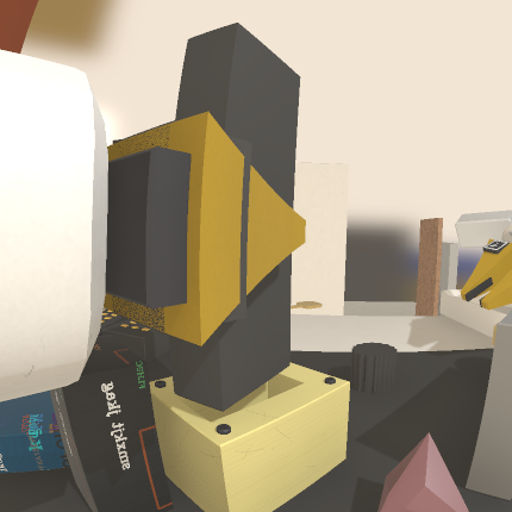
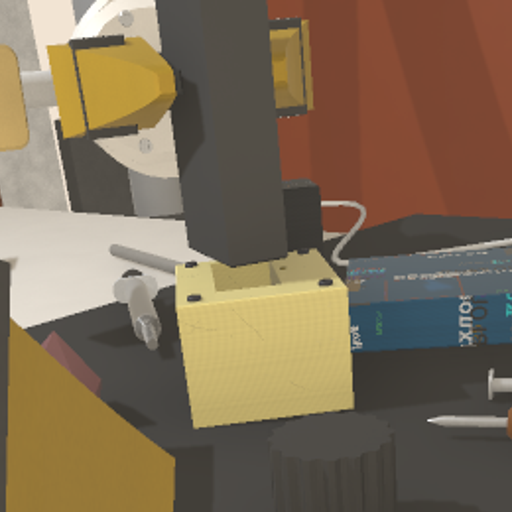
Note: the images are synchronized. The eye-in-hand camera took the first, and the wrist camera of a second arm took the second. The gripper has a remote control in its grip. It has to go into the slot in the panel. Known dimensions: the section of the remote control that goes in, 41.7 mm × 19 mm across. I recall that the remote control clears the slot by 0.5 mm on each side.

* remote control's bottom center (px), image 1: [237, 381]
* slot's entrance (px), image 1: [243, 391]
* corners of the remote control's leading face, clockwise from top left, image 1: [178, 395], [248, 358], [287, 367], [222, 411]
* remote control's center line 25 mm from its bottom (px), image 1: [235, 309]
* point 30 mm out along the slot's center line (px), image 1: [240, 309]
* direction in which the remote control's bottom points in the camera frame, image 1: [-0.04, 1.00, 0.05]
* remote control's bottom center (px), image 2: [235, 253]
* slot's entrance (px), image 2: [243, 273]
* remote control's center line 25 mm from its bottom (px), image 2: [226, 170]
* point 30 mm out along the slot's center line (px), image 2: [233, 173]
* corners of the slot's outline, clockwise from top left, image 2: [210, 264], [268, 257], [281, 284], [215, 292]
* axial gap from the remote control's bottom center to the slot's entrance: 0.6 cm
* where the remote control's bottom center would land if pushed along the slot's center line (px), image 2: [238, 271]
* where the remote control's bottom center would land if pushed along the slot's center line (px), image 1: [238, 396]

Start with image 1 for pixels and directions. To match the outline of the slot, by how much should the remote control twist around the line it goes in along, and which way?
Clockwise, 17°.

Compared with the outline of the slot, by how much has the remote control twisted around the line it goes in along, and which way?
Anticlockwise, 17°.

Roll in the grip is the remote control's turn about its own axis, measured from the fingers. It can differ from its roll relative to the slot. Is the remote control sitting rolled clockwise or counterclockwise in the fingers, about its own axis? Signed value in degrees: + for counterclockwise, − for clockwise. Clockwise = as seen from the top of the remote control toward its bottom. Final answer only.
+8

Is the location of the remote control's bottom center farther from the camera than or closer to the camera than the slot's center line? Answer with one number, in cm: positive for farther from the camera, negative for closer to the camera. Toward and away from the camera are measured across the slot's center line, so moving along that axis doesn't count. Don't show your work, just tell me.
-0.4

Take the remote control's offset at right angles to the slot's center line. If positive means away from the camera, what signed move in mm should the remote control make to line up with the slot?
+4 mm

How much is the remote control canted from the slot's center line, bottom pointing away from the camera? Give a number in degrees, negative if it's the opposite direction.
0

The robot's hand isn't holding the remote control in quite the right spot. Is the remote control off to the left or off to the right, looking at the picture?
It's off to the left.

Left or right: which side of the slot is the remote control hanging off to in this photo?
left
